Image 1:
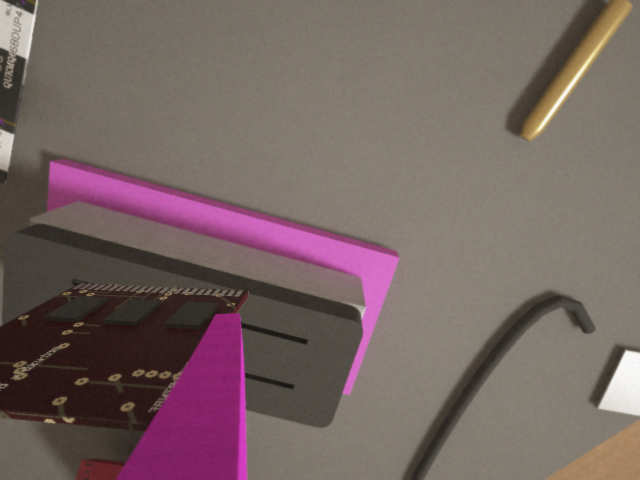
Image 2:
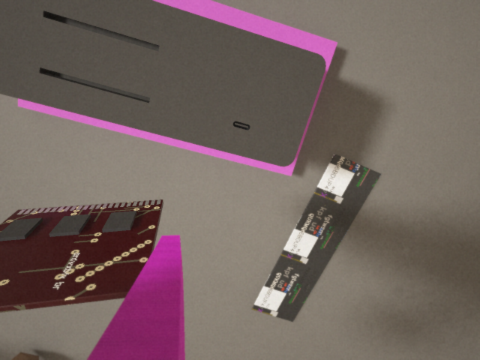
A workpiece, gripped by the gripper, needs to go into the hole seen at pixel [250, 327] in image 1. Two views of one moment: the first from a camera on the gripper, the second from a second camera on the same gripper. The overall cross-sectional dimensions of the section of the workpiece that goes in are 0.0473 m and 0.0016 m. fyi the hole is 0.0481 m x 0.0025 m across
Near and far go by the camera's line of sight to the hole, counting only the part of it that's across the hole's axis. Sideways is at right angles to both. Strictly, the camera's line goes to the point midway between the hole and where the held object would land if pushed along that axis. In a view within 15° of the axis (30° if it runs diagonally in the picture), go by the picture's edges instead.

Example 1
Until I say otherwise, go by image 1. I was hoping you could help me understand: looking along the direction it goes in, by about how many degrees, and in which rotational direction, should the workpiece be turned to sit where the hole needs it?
16.3° clockwise

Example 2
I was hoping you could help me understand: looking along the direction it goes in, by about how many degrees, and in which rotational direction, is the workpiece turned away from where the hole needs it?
16.3° counterclockwise

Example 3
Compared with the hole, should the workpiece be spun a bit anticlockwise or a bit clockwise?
clockwise

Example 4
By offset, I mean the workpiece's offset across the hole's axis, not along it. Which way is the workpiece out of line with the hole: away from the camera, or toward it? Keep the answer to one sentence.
It is out of line toward the camera.

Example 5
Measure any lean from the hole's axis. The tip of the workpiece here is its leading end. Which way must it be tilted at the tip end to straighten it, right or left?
left

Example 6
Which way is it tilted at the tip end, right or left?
right

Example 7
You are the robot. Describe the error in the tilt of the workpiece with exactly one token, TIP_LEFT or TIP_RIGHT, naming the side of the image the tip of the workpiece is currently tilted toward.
TIP_RIGHT

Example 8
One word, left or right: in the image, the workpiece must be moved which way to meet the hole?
right

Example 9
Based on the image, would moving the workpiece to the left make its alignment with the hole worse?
Yes

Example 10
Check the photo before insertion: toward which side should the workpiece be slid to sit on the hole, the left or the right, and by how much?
The right, 30.1 mm
